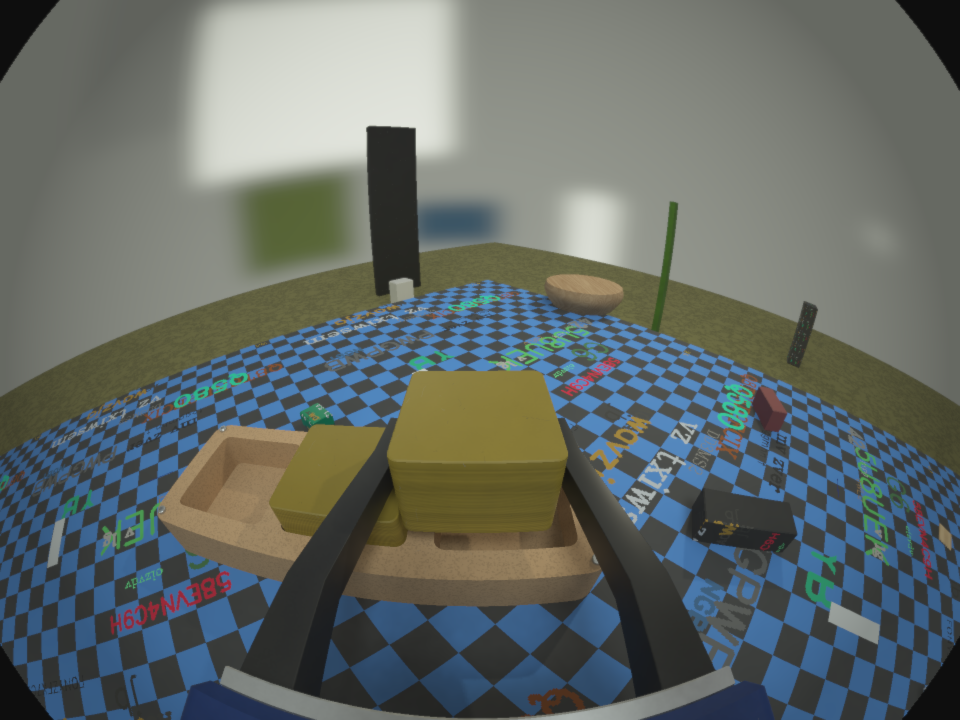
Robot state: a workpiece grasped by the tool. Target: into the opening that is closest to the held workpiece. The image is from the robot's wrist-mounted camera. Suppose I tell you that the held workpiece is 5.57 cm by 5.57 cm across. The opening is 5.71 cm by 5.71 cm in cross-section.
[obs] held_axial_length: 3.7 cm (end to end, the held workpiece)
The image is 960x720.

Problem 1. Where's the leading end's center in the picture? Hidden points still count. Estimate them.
[477, 479]
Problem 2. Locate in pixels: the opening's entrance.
[503, 495]
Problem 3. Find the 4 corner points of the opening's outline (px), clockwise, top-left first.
[443, 451], [556, 450], [579, 545], [432, 549]
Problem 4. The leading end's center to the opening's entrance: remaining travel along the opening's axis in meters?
0.0094 m
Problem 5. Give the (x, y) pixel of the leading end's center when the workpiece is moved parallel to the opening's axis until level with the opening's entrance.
[477, 494]
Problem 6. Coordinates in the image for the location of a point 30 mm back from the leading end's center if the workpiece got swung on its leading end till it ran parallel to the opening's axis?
[477, 424]
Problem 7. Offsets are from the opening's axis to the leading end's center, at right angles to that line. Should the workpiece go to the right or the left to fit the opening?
It should go to the right.
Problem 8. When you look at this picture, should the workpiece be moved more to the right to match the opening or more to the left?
right
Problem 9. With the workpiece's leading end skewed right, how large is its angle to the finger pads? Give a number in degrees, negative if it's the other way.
0
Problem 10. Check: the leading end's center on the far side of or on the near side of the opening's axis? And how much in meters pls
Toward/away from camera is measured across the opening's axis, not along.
Far side, 0.0003 m
